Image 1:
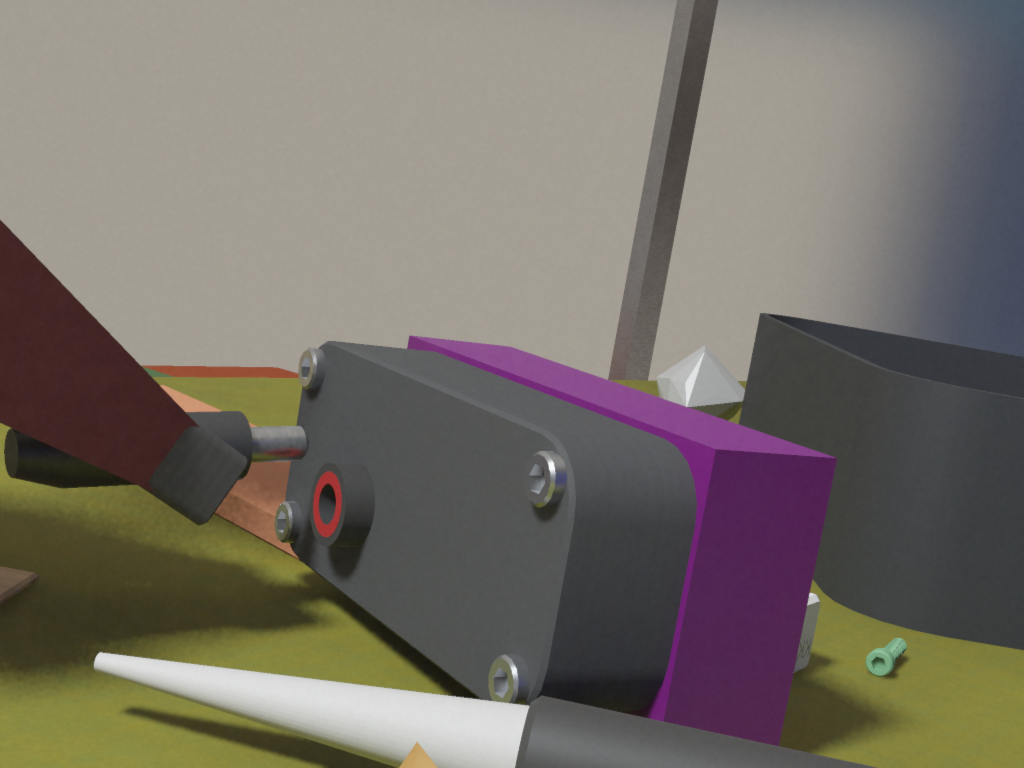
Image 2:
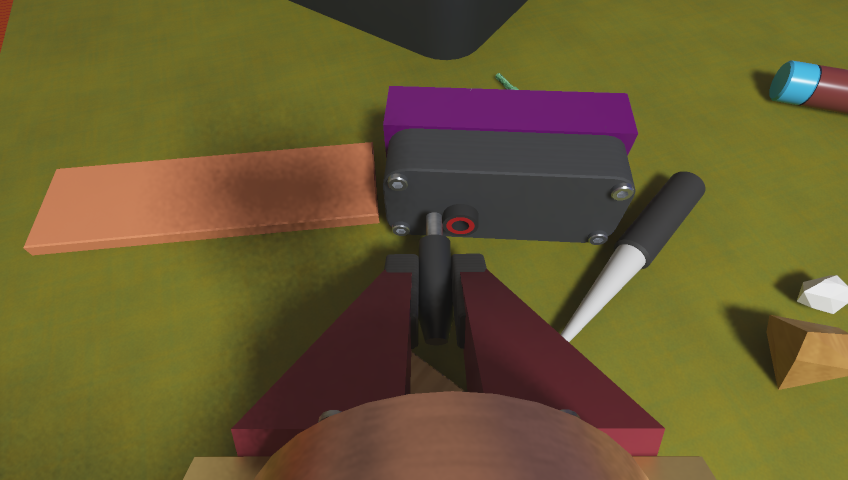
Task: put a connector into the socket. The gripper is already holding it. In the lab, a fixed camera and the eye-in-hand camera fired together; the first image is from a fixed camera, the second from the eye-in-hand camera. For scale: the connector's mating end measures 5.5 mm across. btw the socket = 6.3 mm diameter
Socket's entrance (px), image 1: (327, 504)
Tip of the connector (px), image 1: (303, 443)
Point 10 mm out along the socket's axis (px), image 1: (266, 501)
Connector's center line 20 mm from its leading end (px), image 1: (182, 447)
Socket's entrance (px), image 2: (460, 225)
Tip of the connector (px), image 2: (433, 214)
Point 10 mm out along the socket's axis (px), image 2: (459, 249)
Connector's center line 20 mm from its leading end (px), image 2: (435, 266)
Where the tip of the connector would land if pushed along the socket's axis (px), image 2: (434, 212)
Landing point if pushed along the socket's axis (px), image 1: (310, 443)

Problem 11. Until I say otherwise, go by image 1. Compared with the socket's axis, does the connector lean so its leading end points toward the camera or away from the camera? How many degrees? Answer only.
3° away

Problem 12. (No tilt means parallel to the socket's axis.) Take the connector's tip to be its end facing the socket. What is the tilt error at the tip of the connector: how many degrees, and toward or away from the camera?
3° away from the camera

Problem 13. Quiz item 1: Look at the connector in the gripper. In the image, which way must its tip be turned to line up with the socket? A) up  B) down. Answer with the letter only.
B

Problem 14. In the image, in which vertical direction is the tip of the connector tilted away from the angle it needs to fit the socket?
Up

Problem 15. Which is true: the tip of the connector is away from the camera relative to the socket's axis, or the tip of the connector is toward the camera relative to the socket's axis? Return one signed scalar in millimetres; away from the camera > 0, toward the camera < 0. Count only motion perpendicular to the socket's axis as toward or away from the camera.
+7.6

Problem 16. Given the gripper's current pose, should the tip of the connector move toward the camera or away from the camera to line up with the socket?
Toward
